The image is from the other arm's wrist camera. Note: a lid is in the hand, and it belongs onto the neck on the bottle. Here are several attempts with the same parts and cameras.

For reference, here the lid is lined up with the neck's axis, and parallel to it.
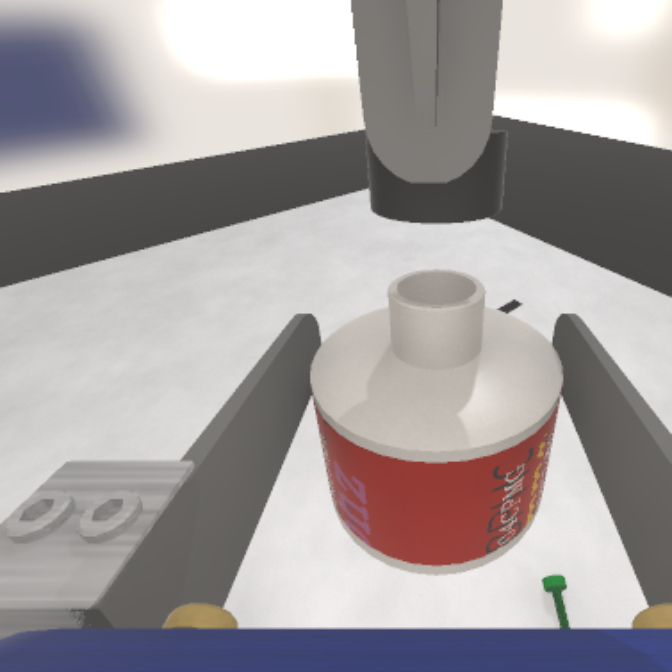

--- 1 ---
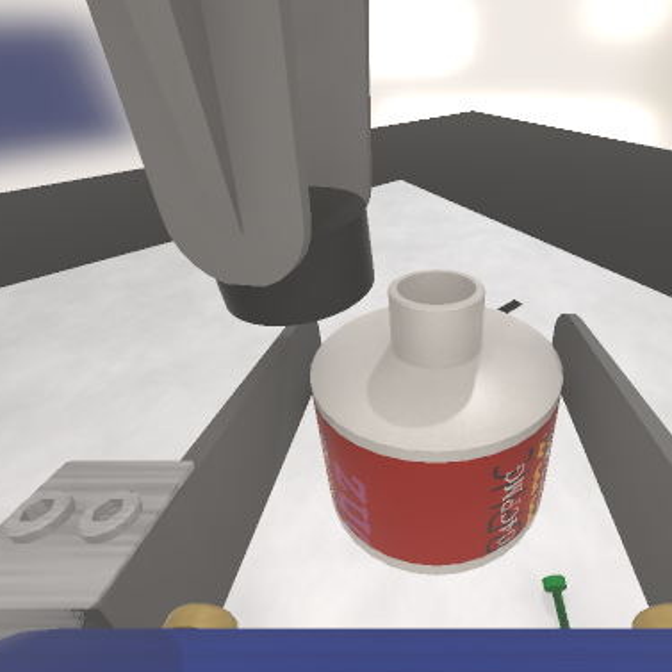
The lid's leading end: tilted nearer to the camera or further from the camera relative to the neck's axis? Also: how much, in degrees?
7 degrees further

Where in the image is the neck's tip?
(436, 286)

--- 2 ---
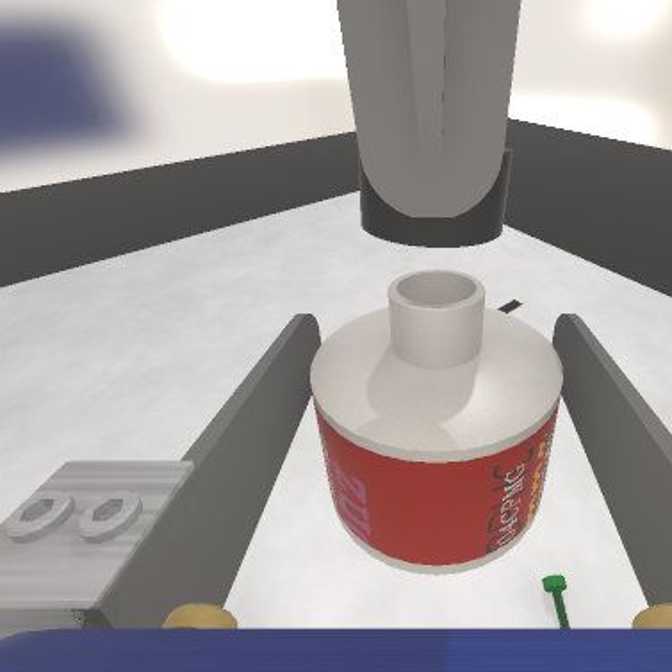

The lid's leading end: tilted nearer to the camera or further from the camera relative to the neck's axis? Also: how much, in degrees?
0 degrees

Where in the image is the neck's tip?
(436, 286)
